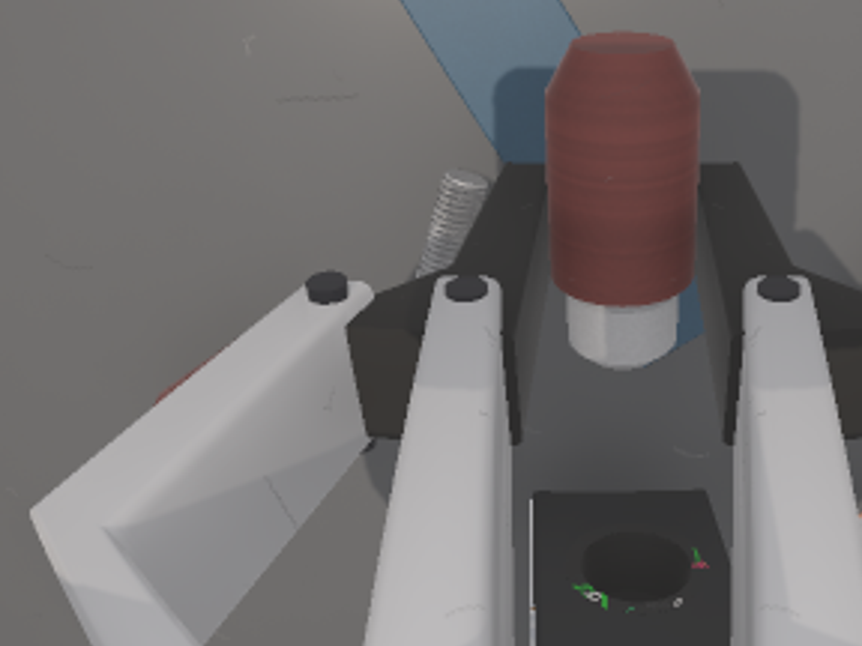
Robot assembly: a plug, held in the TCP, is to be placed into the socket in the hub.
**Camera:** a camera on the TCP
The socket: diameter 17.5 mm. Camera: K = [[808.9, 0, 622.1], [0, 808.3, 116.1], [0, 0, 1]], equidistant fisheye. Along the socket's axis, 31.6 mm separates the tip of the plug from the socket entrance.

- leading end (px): [622, 347]
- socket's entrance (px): [636, 565]
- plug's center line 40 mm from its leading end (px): [622, 102]
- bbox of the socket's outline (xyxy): [580, 532, 691, 602]
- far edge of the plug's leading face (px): [624, 327]
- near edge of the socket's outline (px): [634, 602]
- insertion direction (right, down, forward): [-0.06, 0.98, 0.17]
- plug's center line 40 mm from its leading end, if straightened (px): [639, 94]
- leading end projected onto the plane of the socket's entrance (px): [611, 506]
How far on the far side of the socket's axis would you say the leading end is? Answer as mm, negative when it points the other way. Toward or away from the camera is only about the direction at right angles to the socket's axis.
15
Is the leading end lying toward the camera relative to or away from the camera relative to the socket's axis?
away
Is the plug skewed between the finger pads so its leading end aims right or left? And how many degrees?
0 degrees
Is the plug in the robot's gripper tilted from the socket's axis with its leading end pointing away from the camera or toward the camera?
away
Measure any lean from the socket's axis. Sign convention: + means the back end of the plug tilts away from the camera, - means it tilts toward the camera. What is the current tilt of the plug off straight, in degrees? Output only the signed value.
-8
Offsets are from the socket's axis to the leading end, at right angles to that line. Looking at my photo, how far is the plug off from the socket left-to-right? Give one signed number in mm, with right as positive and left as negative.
-5 mm
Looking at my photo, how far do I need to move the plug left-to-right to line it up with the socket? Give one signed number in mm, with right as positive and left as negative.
+5 mm
